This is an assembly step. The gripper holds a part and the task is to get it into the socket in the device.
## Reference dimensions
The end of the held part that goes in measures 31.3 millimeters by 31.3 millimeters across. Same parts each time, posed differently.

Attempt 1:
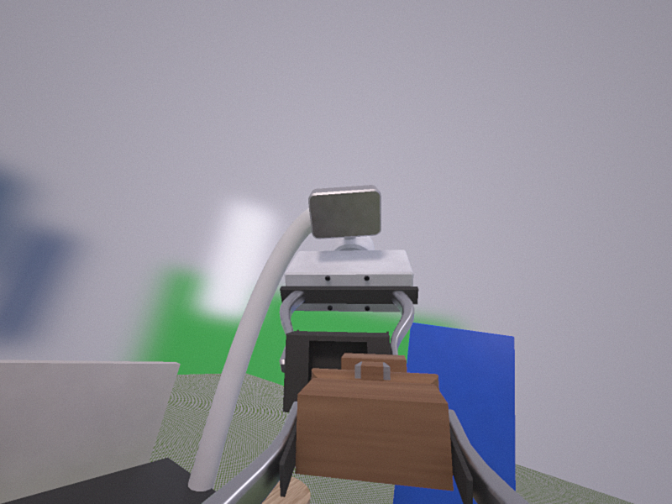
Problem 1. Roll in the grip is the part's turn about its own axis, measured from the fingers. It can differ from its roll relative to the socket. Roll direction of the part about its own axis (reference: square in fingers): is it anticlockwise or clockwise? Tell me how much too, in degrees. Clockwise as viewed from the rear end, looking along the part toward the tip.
0°

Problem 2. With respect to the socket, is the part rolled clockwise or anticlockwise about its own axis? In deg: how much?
0°
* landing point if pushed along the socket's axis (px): (374, 381)

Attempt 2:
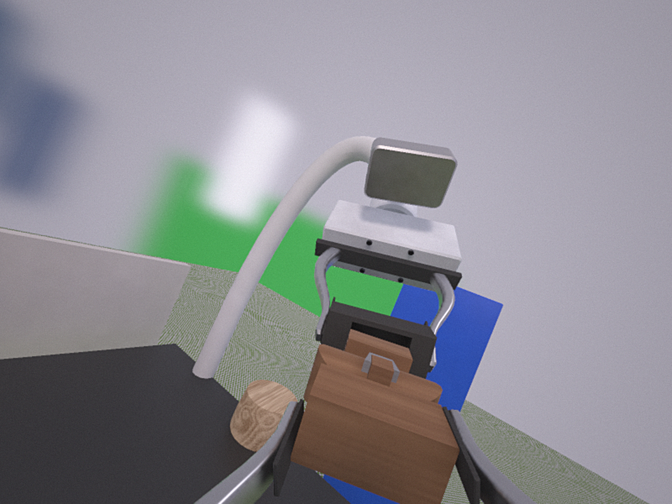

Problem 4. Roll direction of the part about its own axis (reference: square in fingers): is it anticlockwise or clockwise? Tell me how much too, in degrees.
clockwise, 18°

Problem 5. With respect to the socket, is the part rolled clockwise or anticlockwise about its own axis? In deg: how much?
clockwise, 3°
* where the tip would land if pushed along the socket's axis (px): (370, 359)

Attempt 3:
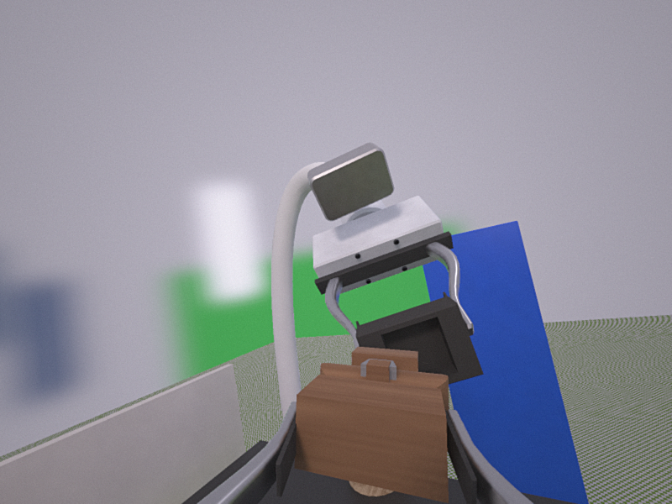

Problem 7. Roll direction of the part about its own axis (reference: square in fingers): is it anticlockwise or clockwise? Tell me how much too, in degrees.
clockwise, 1°

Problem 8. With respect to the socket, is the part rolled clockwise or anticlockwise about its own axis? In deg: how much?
clockwise, 19°
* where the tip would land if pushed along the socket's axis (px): (385, 366)

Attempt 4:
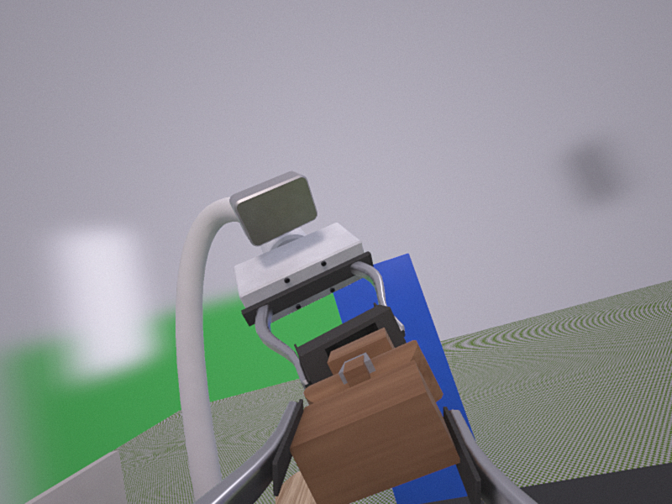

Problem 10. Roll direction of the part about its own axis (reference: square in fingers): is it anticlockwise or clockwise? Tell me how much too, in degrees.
anticlockwise, 26°

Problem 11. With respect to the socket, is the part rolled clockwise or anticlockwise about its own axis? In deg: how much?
anticlockwise, 2°
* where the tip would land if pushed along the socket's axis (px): (362, 357)

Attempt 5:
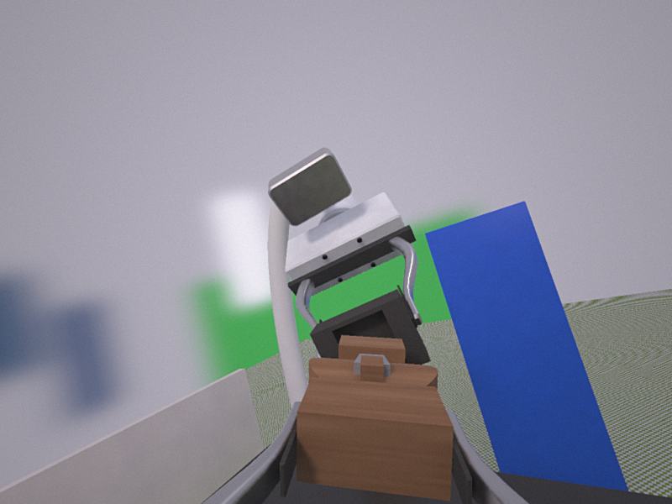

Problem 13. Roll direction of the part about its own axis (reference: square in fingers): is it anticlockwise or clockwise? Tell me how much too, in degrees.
clockwise, 2°

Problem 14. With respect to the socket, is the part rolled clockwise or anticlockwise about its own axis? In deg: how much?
clockwise, 27°
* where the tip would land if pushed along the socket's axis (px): (371, 349)

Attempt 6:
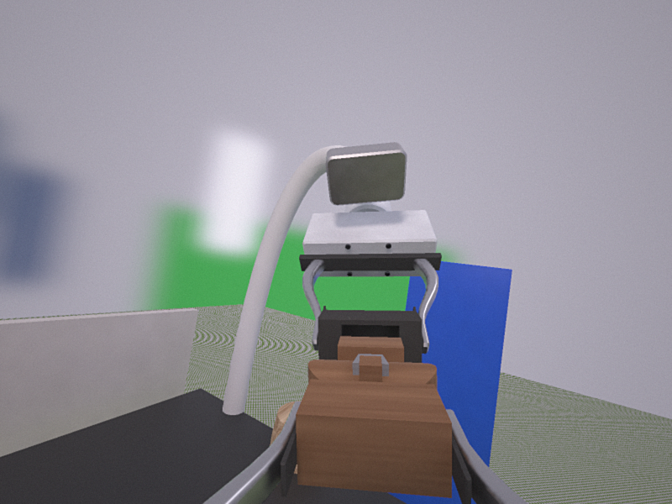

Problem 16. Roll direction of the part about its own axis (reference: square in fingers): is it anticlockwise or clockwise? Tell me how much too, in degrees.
0°

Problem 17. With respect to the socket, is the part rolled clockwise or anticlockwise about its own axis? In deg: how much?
0°
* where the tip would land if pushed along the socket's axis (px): (370, 353)

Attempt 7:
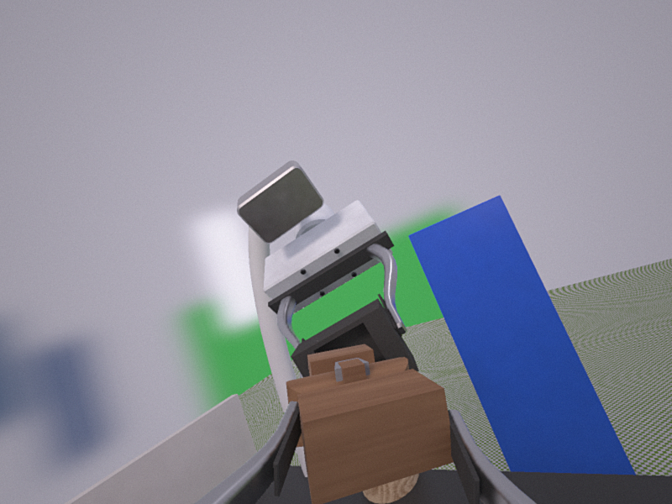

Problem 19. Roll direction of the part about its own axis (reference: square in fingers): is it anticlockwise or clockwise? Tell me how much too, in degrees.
anticlockwise, 8°

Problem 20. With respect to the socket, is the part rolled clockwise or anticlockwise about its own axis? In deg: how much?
clockwise, 24°
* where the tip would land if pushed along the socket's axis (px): (342, 367)

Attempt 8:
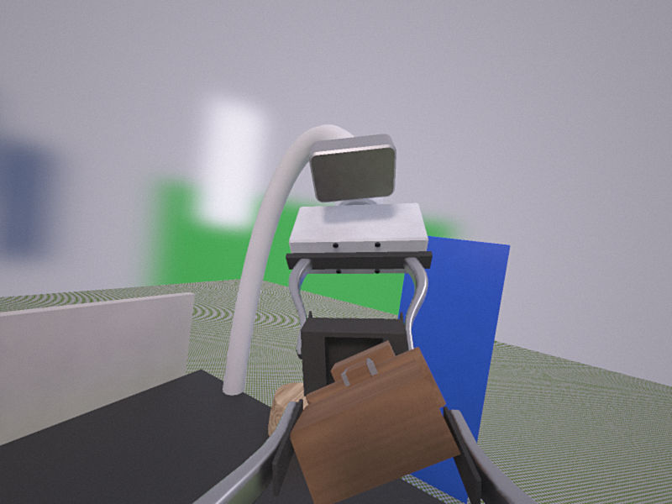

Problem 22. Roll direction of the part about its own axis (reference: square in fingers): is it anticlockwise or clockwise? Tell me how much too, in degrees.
anticlockwise, 24°

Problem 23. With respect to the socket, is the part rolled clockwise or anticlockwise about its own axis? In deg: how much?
anticlockwise, 25°
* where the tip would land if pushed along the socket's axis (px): (373, 366)
